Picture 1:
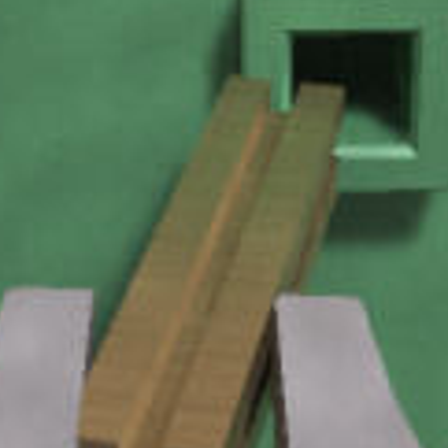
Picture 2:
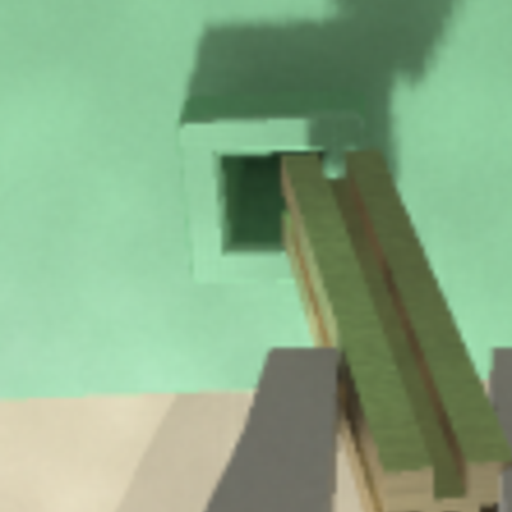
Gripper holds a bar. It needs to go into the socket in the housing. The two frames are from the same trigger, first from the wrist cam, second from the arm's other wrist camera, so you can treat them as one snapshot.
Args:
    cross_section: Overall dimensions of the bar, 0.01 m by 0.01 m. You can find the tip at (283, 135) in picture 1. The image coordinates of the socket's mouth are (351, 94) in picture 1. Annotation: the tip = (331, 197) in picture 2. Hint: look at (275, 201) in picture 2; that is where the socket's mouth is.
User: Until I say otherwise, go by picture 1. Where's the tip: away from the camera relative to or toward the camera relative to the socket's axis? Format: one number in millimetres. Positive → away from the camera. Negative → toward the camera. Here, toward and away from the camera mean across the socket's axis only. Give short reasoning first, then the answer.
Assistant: Picture 1: tip at (283, 135), socket at (351, 94)
Picture 2: tip at (331, 197), socket at (275, 201)
Let g be the gap along the axis, d the offset away from picture 1's camera, and s the offset to the right in picture 1
s ≈ -6.3 mm
In picture 1 it looks 2.4 mm out along the axis: 0.39 g + 0.92 d + 0.04 s = 2.4
In picture 2 it looks -1.2 mm out along the axis: 0.44 g - 0.85 d + 0.29 s = -1.2
Solving: g = 3.8 mm, d = 1.3 mm
Final answer: +1.3

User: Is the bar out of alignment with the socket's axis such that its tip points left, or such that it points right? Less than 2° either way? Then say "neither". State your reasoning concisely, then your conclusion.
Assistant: Tip at (283, 135)
30 mm back along its center line: (221, 296)
If it were straight, that would be at (297, 299)
The difference has a component of 75.4 px left
At about 13.47 px/mm, that's 75.4 / 13.47 = 5.6 mm
Its back end leans asin(5.6 / 30) = 11° that way, so its tip points right
Final answer: right

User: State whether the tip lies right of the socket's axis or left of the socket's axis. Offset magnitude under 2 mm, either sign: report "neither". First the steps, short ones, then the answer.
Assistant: Tip at (283, 135), socket at (351, 94)
Gap along the axis ≈ 3.9 mm
Pushed straight in, it lands at (282, 117)
Its miss has a component of 71.5 px left
Scale that way ≈ 11.37 px/mm
Offset = 71.5 / 11.37 = 6.3 mm
Final answer: left

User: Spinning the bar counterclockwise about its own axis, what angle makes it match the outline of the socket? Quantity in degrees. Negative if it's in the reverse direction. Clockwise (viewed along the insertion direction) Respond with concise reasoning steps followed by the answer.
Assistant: Across its tip, its midline runs from (227, 128) to (340, 141)
Matched to the socket, that would run from (227, 131) to (340, 138)
So it's rolled about 3° clockwise
Final answer: +3

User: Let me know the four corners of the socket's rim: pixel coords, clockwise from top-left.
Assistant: (291, 37), (414, 36), (410, 149), (290, 150)

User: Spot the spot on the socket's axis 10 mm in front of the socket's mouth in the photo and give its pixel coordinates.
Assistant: (359, 140)

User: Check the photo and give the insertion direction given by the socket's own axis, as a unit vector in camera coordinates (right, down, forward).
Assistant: [0.00, -0.50, 0.87]

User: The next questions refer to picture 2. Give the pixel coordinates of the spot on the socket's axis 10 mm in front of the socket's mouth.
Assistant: (269, 244)

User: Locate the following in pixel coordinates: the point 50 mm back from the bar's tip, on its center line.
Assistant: (426, 459)

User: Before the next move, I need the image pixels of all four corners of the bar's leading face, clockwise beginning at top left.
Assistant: (281, 156), (380, 148), (380, 236), (284, 245)

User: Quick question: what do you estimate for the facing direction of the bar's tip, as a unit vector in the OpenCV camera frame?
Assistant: [-0.19, -0.35, 0.92]

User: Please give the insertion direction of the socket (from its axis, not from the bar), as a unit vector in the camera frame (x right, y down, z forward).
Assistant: [0.00, -0.37, 0.93]

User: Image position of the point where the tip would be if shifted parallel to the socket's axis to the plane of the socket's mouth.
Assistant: (333, 180)

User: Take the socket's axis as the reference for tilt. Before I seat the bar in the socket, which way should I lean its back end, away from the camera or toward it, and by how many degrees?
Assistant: Away from the camera, by 2 degrees.

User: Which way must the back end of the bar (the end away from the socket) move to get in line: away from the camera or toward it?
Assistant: Away from the camera
